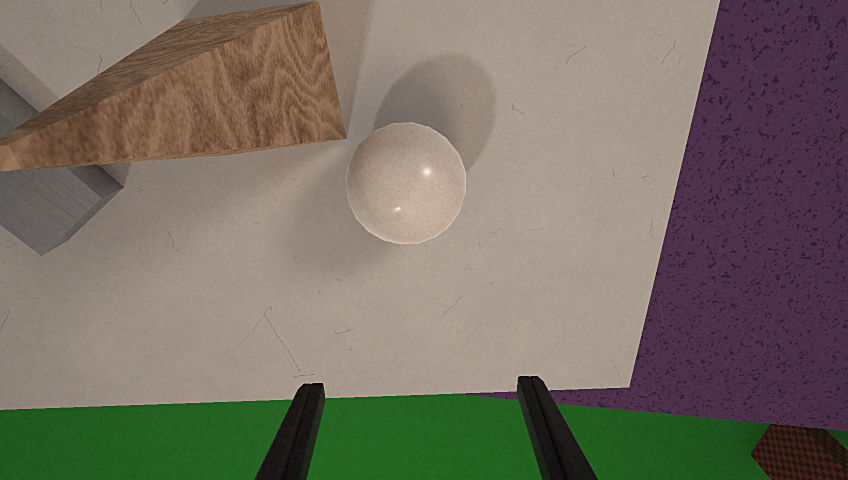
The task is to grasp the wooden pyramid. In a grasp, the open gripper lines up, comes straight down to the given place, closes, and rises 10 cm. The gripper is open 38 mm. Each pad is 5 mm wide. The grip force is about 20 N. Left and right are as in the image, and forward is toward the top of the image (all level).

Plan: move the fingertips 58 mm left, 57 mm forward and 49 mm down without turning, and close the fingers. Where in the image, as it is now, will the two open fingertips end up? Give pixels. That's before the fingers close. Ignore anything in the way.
(98, 65) and (256, 62)

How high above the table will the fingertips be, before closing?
74 mm

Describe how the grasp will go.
It's held firmly, and lifts cleanly.

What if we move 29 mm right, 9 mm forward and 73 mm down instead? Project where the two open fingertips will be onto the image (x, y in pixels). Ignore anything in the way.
(446, 211) and (556, 208)

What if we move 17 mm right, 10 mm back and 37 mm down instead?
(411, 319) and (543, 315)

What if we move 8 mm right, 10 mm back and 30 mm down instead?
(376, 336) and (516, 332)

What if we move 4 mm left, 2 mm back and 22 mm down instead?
(327, 331) and (481, 326)

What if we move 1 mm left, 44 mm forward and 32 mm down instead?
(328, 132) and (498, 128)

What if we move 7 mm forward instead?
(321, 363) and (519, 357)

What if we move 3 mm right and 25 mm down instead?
(354, 317) and (505, 312)
